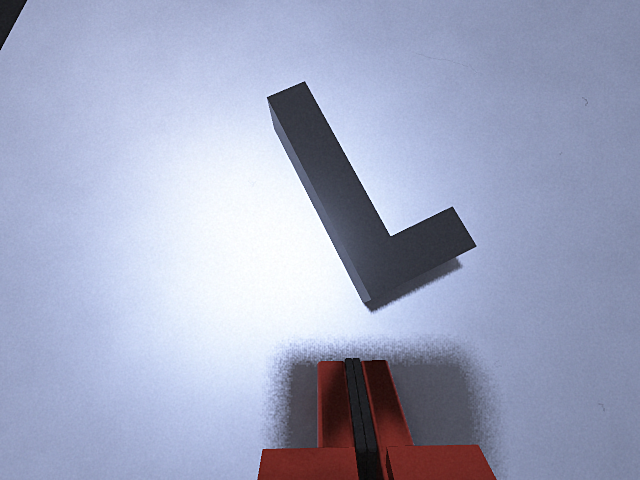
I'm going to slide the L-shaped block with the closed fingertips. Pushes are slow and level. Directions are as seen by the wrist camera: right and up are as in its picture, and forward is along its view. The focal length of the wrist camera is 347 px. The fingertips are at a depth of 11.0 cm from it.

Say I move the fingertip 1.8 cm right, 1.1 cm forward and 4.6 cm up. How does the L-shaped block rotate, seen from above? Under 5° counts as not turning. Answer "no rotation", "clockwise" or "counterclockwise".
counterclockwise

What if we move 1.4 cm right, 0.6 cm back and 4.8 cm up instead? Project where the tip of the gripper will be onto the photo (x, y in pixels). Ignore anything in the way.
[399, 235]
